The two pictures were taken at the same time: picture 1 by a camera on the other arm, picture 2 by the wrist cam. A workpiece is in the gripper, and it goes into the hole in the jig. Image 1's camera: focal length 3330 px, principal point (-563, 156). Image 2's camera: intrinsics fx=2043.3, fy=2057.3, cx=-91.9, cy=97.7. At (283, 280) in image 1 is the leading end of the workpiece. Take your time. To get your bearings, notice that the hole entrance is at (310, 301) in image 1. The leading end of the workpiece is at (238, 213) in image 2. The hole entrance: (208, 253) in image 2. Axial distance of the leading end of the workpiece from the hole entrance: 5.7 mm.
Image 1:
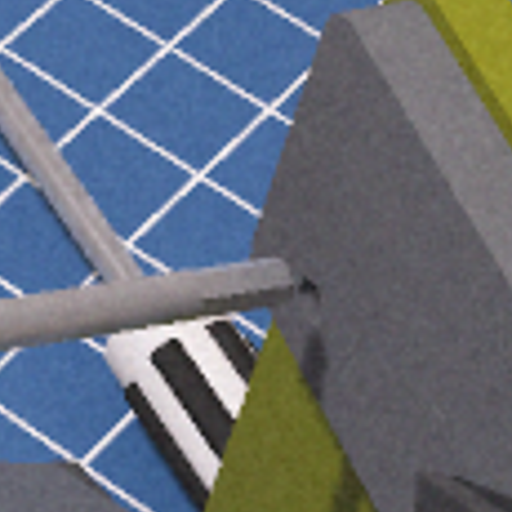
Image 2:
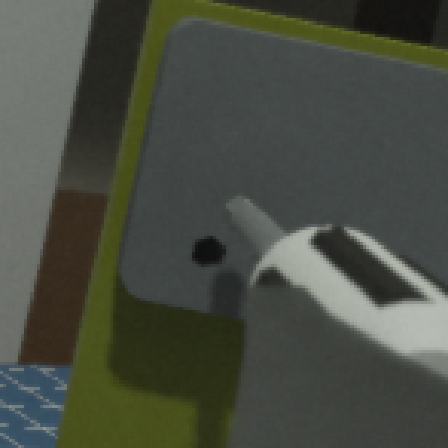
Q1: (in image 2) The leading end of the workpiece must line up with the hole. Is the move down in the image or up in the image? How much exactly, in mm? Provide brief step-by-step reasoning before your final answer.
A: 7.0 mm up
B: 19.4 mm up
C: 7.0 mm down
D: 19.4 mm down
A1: Tip at (238, 213), hole at (208, 253)
Gap along the axis ≈ 5.7 mm
Pushed straight in, it lands at (233, 206)
Its miss has a component of 47.8 px up in the image
Scale that way ≈ 6.86 px/mm
Offset = 47.8 / 6.86 = 7.0 mm
=> C

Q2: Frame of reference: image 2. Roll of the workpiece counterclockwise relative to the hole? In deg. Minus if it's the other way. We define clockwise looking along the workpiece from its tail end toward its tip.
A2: 10

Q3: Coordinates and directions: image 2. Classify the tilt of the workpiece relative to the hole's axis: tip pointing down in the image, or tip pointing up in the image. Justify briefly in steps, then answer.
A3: Tip at (238, 213)
50 mm back along its center line: (293, 270)
If it were straight, that would be at (296, 287)
The difference has a component of 16.7 px up in the image
At about 8.43 px/mm, that's 16.7 / 8.43 = 2.0 mm
Its tail end leans asin(2.0 / 50) = 2° that way, so its tip points down in the image
=> Down
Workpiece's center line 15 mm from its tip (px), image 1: (143, 302)
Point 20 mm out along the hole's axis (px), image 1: (127, 338)
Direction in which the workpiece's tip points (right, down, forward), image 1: [0.97, -0.14, 0.21]
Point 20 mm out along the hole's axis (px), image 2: (226, 282)
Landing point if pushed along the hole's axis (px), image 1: (336, 269)
